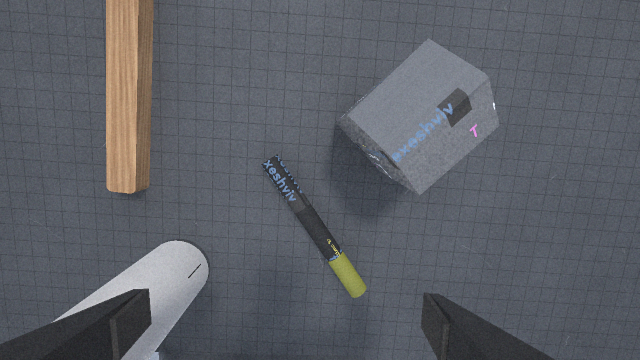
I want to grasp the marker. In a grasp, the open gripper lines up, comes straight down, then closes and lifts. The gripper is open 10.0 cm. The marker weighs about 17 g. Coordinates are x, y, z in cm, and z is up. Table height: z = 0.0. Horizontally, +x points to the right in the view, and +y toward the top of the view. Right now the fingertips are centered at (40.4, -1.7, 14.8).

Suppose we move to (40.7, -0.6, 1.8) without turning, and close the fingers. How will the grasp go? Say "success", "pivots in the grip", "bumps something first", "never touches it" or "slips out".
never touches it

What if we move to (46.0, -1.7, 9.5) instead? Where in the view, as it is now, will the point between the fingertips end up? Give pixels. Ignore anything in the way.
(398, 249)

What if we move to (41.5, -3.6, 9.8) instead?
(317, 284)

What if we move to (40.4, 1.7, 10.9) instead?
(294, 196)
